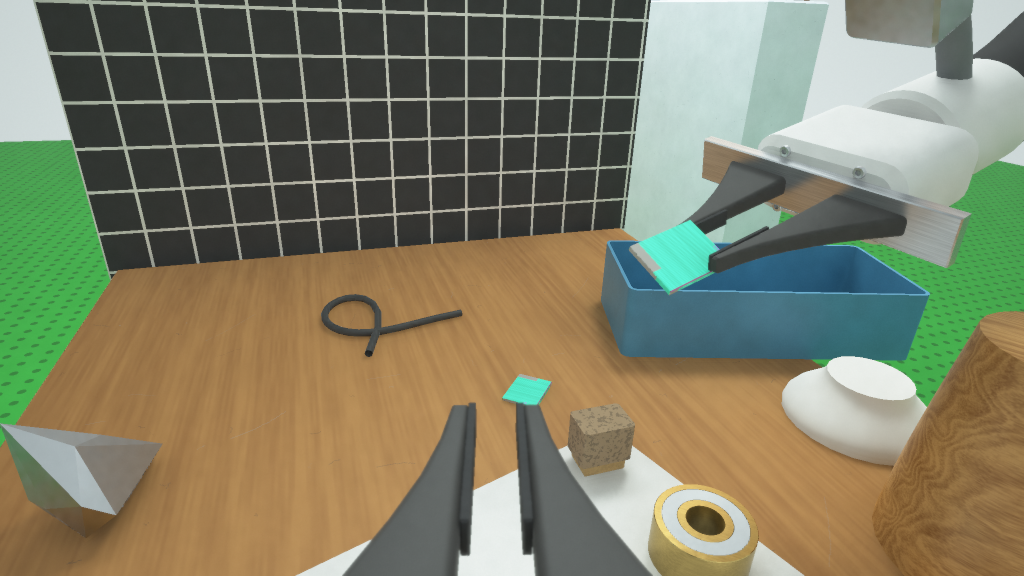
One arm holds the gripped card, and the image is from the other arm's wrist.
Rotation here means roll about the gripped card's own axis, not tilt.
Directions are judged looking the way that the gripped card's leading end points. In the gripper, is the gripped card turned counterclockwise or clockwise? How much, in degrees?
Counterclockwise, 23.5°
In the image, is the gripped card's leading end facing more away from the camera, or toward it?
Toward
